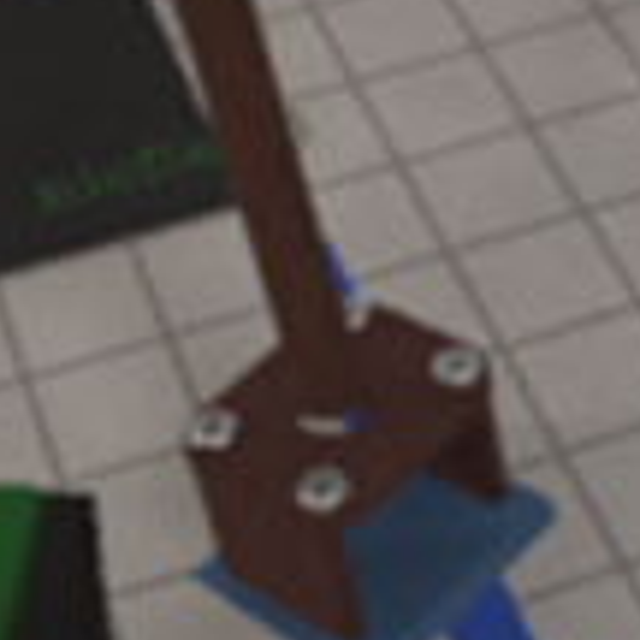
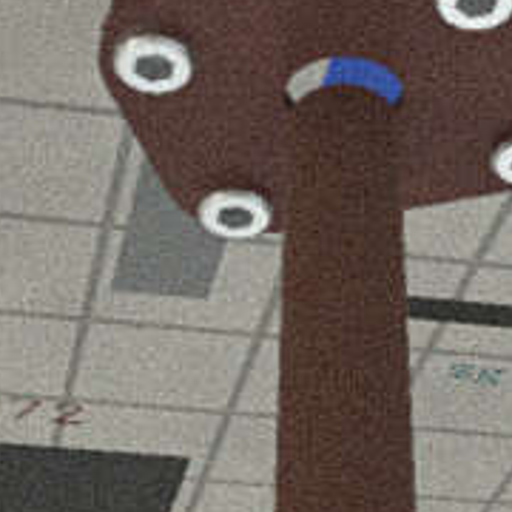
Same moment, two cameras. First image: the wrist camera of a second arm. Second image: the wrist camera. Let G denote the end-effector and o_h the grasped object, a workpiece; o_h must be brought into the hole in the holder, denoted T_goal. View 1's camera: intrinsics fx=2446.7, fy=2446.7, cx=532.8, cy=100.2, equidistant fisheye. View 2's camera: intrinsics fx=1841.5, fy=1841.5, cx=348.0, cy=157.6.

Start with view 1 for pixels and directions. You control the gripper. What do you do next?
Tilt the workpiece's rear end 3.3° right and 10.0° to the near side, pivoting on its tip. Move the workpiece 1.2 mm to the far side. Then slide it straight in.
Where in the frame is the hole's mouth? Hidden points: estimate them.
[334, 406]
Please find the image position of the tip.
[335, 400]
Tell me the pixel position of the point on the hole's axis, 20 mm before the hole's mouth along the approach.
[306, 292]
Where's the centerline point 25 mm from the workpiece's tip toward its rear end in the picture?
[285, 238]
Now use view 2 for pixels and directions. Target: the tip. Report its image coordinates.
[342, 128]
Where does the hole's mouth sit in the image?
[344, 98]
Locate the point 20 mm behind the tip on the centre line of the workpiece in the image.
[343, 294]
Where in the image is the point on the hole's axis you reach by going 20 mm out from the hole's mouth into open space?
[341, 294]
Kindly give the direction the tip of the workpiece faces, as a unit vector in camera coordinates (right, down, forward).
[-0.01, -0.63, 0.78]
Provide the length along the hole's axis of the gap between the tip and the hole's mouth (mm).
2.1
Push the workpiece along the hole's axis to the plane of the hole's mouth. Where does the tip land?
[342, 109]
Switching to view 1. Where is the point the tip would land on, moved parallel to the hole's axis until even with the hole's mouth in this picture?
[338, 412]
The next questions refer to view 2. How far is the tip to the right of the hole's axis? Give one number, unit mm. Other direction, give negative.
-0.1
